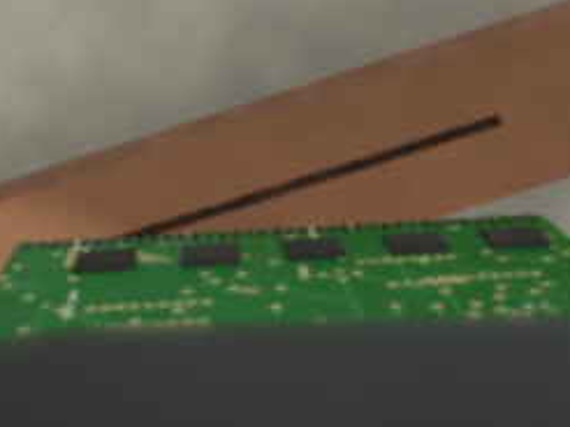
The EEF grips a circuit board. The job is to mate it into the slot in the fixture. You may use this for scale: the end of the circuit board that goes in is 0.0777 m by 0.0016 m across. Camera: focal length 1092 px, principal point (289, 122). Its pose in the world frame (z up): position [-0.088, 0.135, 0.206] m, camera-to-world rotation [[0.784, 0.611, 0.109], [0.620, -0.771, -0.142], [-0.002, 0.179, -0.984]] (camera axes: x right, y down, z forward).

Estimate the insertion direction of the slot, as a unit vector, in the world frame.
[0.00, 0.00, -1.00]
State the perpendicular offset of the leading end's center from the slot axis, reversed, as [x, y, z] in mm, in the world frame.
[-0.1, 0.1, 0.0]
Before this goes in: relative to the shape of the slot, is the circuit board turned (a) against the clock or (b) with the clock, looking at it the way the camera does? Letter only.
b
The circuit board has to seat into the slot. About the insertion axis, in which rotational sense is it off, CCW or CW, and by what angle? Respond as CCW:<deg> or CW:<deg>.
CW:16
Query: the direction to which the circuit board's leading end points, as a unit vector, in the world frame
[-0.06, -0.07, -1.00]
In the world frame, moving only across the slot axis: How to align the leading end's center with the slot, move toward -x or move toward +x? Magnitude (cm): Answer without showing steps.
0.0 cm
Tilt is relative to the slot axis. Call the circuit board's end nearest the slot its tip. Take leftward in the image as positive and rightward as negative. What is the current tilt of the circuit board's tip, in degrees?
5°
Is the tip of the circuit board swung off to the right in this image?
No.
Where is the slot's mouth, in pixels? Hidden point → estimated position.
(284, 188)
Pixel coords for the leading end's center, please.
(283, 233)
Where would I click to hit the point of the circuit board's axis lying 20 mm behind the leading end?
(296, 272)
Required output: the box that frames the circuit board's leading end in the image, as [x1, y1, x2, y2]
[29, 214, 528, 252]
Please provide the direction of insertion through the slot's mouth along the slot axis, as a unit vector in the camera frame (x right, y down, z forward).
[0.00, -0.18, 0.98]
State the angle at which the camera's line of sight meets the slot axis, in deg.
14
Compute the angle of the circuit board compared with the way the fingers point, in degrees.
6
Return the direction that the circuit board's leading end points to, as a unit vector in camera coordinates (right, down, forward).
[-0.09, -0.16, 0.98]
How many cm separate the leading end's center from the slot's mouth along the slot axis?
Hard to tell when looking along the axis: probably 1 to 3 cm. A side view would help.
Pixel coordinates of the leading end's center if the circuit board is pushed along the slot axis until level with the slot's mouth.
(285, 189)
